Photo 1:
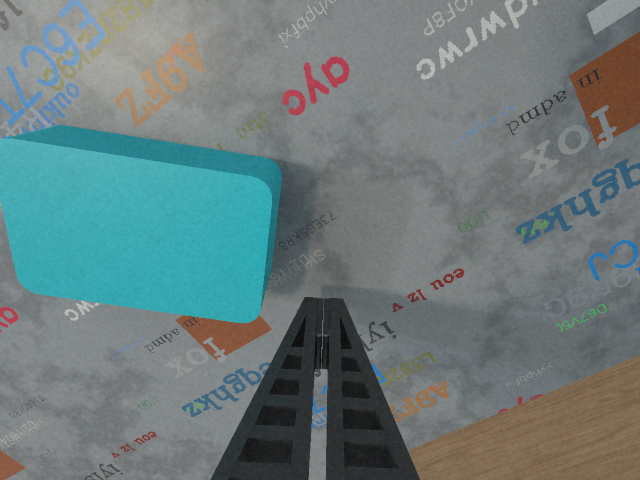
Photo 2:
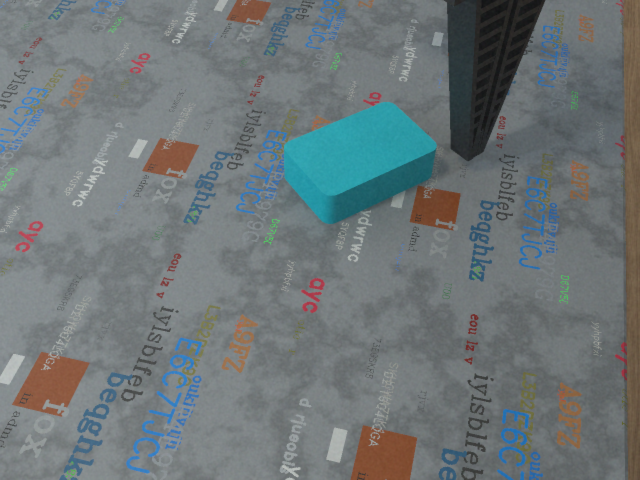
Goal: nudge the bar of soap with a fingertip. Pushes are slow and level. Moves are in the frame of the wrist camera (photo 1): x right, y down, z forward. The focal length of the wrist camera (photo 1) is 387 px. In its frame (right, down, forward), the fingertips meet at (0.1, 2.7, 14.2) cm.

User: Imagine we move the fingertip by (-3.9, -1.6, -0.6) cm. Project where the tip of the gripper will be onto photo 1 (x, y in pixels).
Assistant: (213, 273)

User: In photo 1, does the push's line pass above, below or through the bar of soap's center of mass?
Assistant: Below it

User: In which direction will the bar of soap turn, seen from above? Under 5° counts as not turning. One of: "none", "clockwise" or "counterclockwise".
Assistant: clockwise
